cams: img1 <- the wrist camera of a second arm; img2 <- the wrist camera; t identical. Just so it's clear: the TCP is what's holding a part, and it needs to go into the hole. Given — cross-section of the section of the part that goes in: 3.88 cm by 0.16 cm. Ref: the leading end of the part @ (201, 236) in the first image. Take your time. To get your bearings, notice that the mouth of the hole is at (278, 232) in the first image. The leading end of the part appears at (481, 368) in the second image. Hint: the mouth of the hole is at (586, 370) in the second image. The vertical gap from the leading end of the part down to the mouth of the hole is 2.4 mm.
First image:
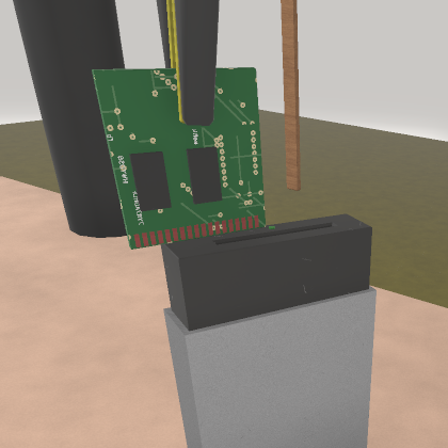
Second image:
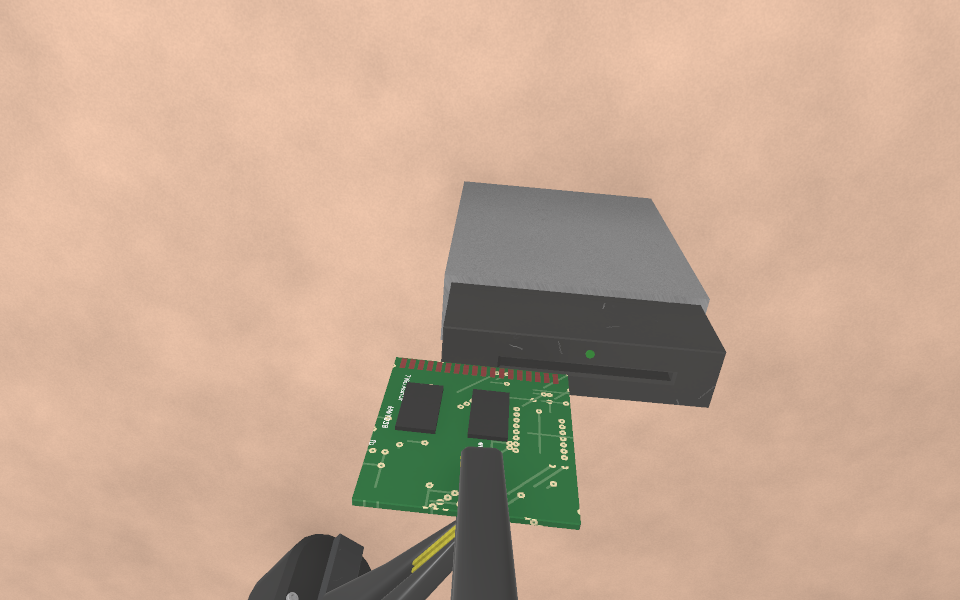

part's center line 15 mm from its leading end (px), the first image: (194, 183)
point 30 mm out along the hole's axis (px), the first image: (274, 127)
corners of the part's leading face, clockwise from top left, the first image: (130, 247), (263, 225), (265, 227), (131, 249)
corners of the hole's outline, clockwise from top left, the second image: (501, 358), (673, 374), (671, 382), (500, 367)
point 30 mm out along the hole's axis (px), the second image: (603, 462)
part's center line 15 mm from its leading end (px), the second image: (476, 411)
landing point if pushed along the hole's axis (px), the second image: (481, 362)
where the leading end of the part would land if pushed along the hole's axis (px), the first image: (202, 245)

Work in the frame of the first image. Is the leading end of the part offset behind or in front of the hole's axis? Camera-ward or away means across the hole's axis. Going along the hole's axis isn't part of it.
in front

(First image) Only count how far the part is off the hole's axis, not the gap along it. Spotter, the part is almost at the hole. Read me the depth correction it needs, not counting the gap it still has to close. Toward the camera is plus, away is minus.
-9.4 mm

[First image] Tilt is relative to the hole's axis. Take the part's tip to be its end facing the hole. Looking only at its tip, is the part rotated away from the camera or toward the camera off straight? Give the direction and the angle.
Away from the camera, 2°

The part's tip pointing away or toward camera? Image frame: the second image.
toward

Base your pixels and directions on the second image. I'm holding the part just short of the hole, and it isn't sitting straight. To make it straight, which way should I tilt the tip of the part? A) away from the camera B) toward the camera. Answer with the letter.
A
